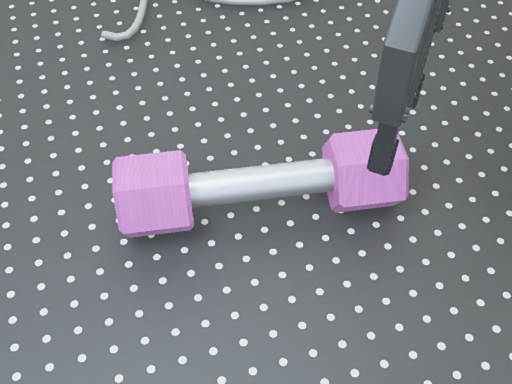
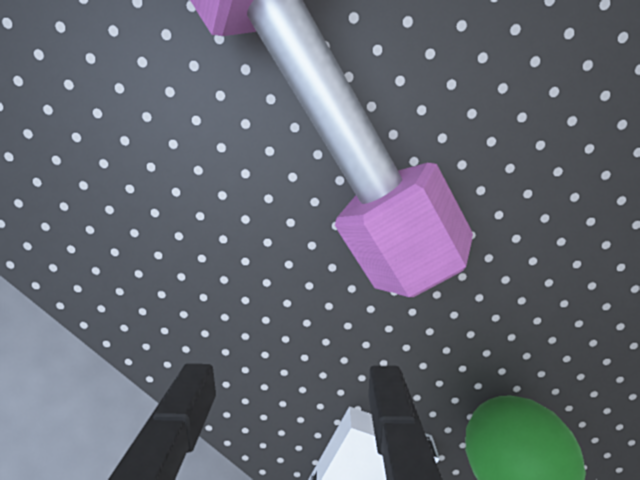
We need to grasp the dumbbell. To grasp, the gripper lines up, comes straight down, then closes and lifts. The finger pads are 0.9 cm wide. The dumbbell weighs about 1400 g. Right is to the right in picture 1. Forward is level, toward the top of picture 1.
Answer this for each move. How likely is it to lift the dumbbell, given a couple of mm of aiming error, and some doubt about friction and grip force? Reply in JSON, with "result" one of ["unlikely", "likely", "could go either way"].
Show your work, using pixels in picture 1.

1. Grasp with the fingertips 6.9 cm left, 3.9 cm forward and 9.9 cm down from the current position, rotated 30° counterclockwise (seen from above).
Open fingertips: (259, 167) and (266, 217)
Their height above the table: 2.1 cm
Way in: clear.
The fingers overlap it by 1.7 cm from their tips.
Width at the pads: 2.4 cm
Once gripped, the pads press on it head-on.
Weight: about 1400 g
Center of mass: (260, 182), 0.1 cm horizontally from the middle of where it's gripped
The pads can hold that.
Answer: {"result": "likely"}
